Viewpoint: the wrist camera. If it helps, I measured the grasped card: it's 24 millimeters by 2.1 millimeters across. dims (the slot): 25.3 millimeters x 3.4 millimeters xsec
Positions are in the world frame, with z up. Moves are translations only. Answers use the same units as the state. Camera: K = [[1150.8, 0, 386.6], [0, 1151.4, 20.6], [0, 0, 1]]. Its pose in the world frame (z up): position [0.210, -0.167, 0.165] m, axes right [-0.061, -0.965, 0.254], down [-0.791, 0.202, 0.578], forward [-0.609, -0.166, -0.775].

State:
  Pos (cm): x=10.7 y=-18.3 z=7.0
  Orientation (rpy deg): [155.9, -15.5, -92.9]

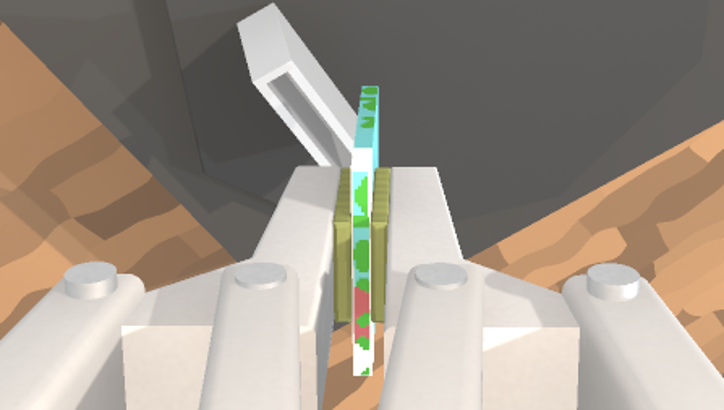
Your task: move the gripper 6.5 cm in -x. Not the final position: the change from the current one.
x=-6.5 y=0.0 z=0.0
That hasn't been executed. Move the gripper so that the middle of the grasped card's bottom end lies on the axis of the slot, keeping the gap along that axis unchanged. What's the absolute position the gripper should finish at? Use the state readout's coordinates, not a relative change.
x=10.5 y=-17.8 z=7.0
